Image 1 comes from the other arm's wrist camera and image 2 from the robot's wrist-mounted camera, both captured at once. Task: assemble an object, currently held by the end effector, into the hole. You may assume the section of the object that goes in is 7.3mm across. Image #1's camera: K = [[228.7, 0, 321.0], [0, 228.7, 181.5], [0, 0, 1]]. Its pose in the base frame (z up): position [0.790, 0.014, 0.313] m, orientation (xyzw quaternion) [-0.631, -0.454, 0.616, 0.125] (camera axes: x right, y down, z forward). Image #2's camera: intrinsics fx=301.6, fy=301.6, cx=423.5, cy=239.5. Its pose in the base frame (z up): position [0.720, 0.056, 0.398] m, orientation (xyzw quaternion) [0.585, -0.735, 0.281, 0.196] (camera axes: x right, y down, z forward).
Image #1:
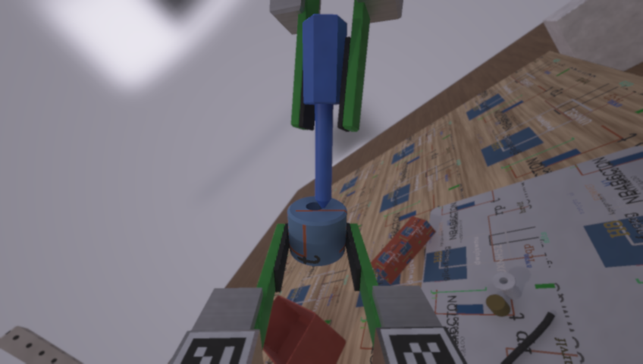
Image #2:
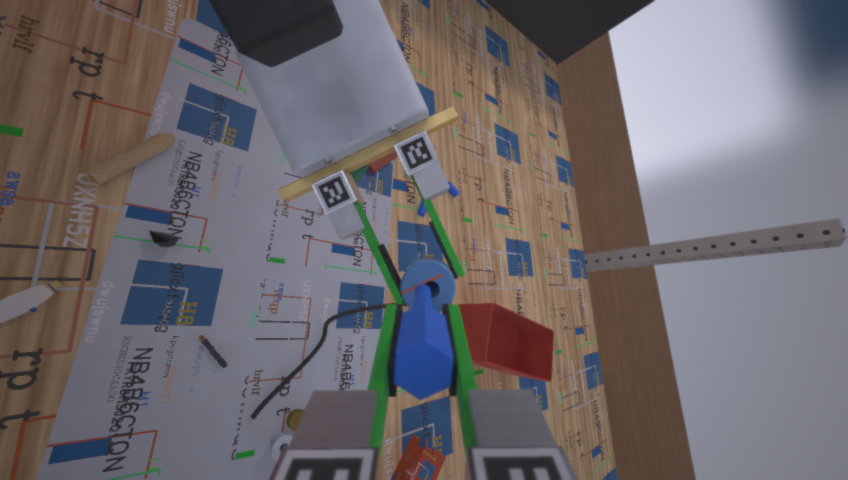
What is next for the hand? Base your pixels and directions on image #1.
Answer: Swing the object's back end 5 deg nearer to the camera, pivoting on its tip. Shift the object 4 mm to the left and 2 mm further from the camera. Then push it straight in.
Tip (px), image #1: (323, 207)
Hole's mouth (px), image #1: (314, 206)
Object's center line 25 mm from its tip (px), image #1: (323, 151)
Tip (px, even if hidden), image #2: (422, 289)
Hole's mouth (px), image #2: (431, 289)
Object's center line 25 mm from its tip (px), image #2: (422, 306)
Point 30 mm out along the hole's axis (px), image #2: (431, 304)
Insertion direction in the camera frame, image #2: [0.03, -0.03, 1.00]
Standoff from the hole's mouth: 0 mm
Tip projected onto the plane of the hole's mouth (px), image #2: (422, 289)
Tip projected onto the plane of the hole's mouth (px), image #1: (323, 208)
